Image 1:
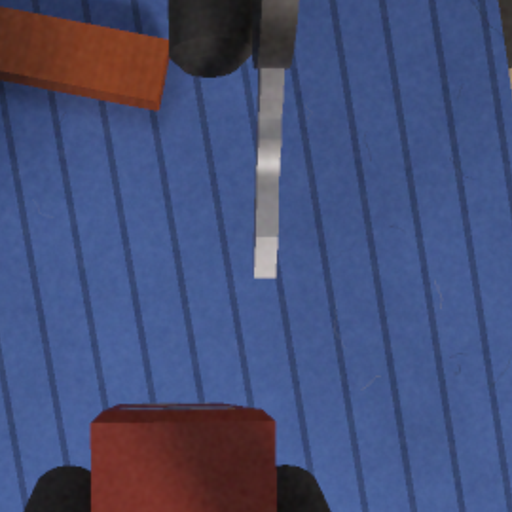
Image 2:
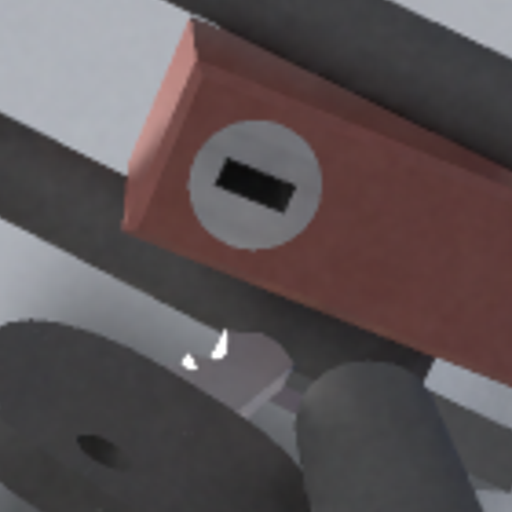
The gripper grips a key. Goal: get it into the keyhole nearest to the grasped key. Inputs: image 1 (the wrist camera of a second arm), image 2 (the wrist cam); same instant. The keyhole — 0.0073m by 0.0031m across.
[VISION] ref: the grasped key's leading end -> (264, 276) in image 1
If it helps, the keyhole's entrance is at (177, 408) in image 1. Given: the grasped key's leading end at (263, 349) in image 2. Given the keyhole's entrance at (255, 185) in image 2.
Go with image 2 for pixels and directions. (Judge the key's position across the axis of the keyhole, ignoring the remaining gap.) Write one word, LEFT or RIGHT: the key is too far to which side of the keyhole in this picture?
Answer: LEFT
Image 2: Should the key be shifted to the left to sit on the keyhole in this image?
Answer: No
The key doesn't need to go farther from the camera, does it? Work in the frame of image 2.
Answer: No, it doesn't.
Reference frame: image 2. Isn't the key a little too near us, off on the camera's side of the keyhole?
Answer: No
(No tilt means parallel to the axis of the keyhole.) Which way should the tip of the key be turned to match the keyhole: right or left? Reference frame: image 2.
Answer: Left
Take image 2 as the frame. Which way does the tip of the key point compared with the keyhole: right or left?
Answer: Right
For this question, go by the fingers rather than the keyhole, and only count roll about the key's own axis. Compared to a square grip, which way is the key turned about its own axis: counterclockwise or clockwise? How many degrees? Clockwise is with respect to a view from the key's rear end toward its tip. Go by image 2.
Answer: Clockwise, 26°
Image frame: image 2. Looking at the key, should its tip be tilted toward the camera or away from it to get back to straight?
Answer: toward
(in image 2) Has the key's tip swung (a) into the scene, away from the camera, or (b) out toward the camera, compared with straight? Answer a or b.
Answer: a
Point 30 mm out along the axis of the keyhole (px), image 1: (174, 138)
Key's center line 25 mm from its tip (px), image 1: (271, 48)
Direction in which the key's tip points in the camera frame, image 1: [0.00, 0.95, 0.30]
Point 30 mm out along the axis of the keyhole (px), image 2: (276, 275)
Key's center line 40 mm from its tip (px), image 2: (109, 462)
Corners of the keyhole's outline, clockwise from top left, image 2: (226, 156), (297, 185), (284, 214), (213, 185)
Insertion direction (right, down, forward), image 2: [-0.01, -0.21, 0.98]
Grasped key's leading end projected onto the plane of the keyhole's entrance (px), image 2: (254, 298)
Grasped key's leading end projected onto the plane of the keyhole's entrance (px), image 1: (266, 406)
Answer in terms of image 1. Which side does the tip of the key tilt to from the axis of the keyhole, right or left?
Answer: Left
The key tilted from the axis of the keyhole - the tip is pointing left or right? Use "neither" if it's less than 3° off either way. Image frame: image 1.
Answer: neither
